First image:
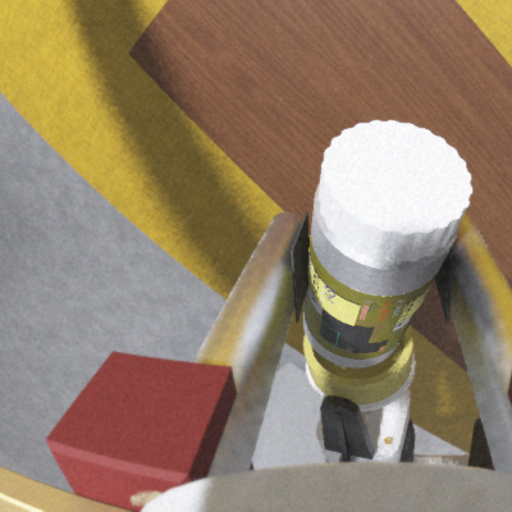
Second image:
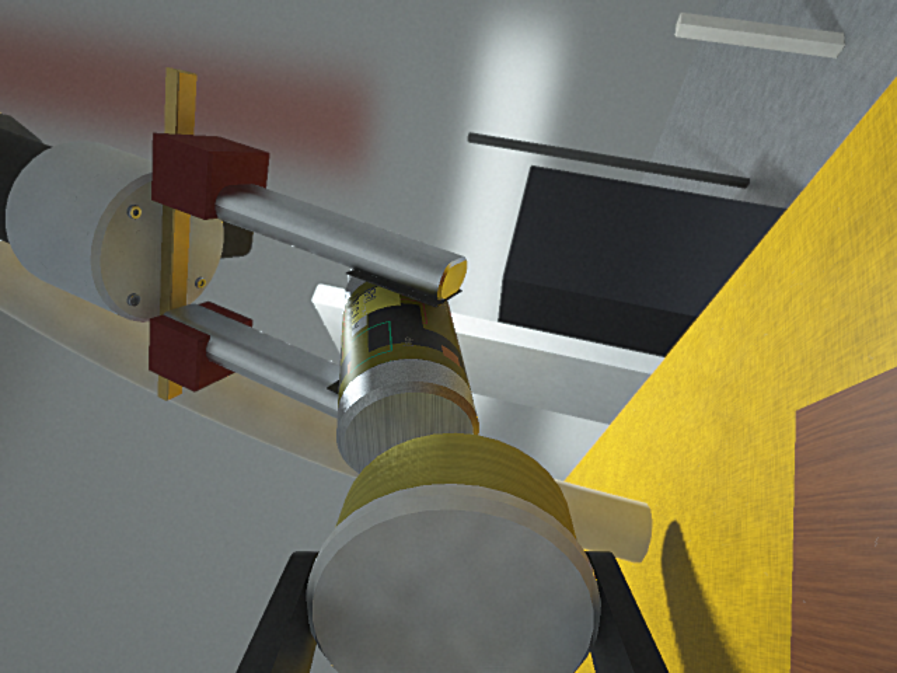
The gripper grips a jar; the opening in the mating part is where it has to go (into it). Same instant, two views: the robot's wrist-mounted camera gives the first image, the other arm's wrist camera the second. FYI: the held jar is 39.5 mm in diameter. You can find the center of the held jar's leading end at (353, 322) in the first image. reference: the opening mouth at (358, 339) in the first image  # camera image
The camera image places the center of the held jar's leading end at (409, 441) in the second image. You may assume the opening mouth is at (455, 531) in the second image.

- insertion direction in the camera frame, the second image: [-0.03, 0.36, -0.93]
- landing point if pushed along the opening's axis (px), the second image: (394, 517)
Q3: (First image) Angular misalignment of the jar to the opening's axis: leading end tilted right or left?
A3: left
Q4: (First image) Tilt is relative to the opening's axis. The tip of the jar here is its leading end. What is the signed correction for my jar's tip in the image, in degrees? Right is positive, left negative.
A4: 10°
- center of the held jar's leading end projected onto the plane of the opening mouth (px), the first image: (357, 364)
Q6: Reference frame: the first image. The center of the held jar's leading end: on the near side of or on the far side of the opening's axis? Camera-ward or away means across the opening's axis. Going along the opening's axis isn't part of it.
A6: near side
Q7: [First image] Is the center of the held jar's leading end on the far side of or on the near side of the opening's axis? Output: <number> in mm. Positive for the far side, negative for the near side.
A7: -13.9
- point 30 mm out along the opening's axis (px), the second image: (458, 455)
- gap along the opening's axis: 30.9 mm
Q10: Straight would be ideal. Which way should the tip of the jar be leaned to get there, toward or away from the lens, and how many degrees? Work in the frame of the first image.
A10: Toward the lens, 14°
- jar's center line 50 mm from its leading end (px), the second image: (399, 338)
